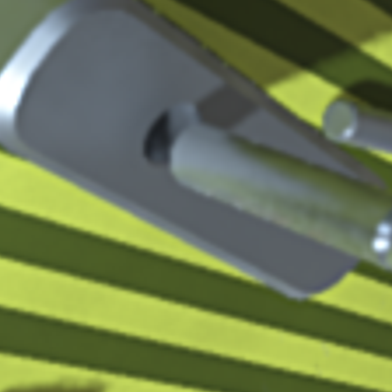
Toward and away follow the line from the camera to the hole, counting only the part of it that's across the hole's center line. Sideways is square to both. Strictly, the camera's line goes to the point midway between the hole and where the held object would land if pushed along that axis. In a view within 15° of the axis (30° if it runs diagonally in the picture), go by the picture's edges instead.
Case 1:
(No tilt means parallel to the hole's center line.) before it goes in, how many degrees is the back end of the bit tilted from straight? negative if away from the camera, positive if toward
+16°
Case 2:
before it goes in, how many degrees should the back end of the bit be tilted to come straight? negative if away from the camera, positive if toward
-16°
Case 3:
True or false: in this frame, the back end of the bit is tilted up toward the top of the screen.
True
